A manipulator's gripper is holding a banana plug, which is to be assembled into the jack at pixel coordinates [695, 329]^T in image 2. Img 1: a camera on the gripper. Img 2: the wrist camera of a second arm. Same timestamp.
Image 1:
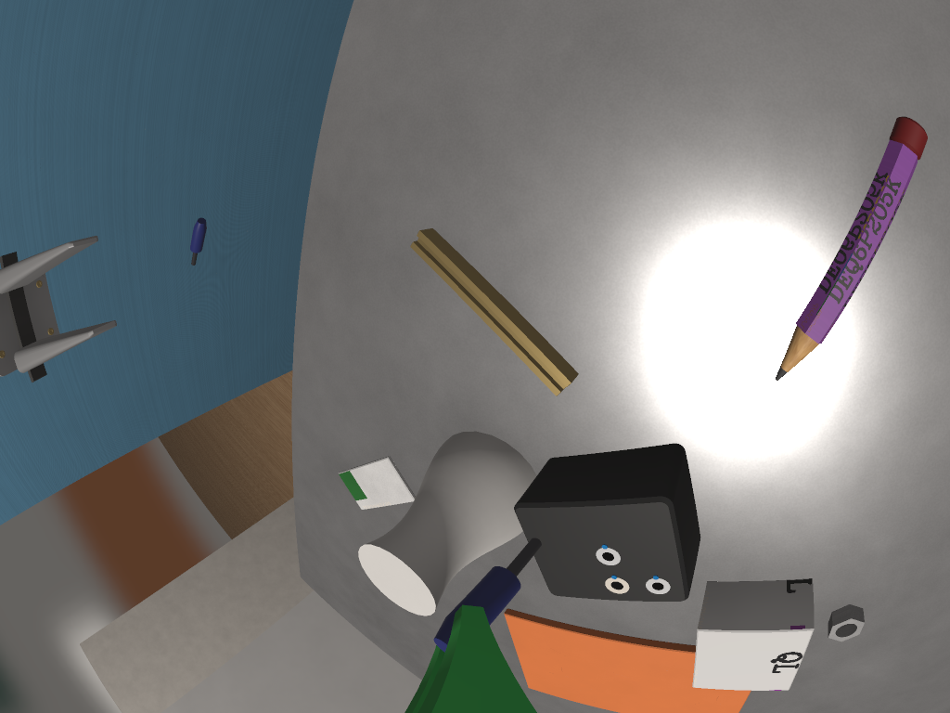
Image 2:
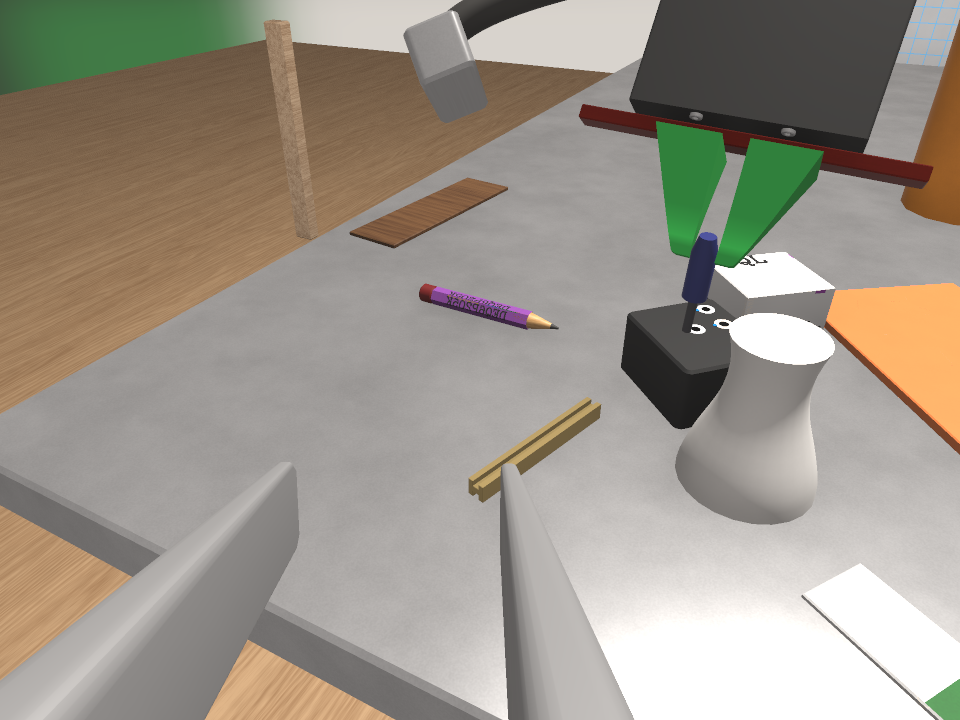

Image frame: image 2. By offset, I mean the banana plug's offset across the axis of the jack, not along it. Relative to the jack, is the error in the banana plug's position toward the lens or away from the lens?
Toward the lens
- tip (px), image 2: (686, 331)

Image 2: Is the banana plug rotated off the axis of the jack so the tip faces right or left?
left

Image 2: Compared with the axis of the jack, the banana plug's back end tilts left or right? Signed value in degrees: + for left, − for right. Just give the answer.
-2
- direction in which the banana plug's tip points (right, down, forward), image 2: [-0.01, 0.78, 0.62]
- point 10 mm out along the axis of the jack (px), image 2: (699, 310)

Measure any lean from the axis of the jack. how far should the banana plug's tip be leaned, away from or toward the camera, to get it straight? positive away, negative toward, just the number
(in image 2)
-5°

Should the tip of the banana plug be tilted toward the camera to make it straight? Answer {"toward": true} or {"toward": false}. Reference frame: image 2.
{"toward": true}
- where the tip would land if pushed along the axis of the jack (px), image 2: (682, 353)
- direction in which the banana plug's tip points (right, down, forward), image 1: [0.60, -0.34, 0.73]
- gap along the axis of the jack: 11.3 mm
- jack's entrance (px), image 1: (608, 556)
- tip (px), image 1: (537, 541)
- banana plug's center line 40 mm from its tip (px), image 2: (705, 250)
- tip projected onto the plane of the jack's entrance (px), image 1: (551, 519)
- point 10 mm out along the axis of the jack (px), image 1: (598, 577)
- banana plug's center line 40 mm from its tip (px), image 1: (459, 630)
